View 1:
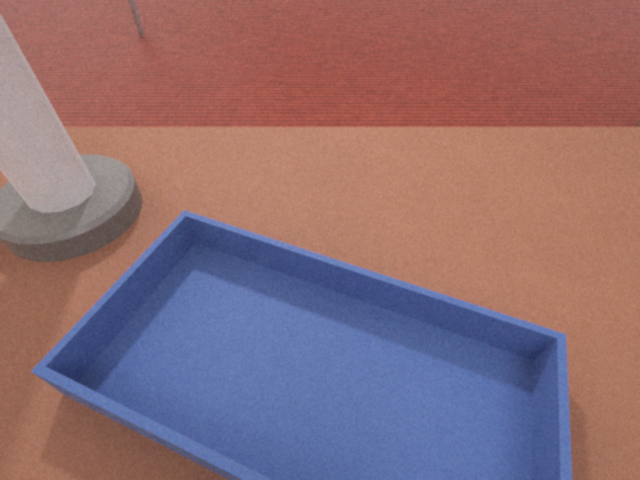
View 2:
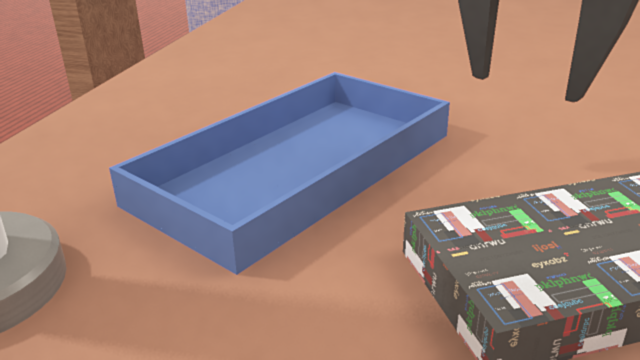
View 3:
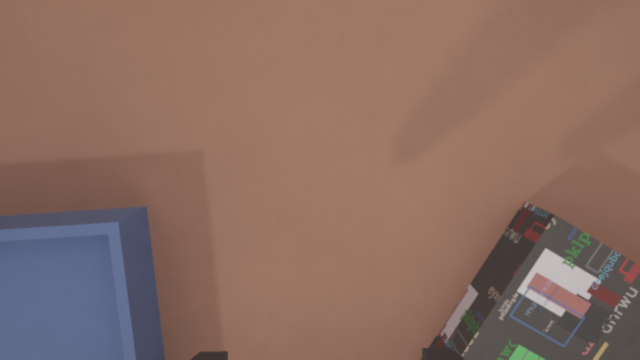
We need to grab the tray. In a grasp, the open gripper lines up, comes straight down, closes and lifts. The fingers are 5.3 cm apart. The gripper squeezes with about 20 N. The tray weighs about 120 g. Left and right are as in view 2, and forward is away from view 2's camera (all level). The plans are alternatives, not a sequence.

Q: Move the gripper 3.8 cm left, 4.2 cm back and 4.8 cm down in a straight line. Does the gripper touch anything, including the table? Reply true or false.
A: true

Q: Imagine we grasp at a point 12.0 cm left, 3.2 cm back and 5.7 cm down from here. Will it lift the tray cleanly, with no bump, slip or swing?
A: Yes.

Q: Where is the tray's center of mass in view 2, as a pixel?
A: (297, 157)

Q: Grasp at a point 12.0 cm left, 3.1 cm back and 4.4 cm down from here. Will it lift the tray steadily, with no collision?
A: Yes

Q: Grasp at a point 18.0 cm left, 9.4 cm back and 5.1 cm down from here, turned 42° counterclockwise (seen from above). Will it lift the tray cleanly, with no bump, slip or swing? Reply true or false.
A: false

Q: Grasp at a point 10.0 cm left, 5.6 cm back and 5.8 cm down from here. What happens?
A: A finger hits the tray on the way in.

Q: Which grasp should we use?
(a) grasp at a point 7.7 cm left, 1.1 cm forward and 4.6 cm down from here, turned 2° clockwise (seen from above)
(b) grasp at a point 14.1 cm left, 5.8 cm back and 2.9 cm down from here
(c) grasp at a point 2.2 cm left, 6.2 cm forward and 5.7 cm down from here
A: (a)

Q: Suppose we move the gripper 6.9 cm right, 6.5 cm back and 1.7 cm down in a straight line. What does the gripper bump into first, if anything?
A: Nothing

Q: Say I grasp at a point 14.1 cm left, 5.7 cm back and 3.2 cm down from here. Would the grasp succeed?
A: No

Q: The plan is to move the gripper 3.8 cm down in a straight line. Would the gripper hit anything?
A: No

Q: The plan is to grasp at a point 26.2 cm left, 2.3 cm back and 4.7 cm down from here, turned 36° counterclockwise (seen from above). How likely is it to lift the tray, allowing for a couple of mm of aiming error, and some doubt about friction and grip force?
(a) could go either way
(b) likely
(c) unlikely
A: a
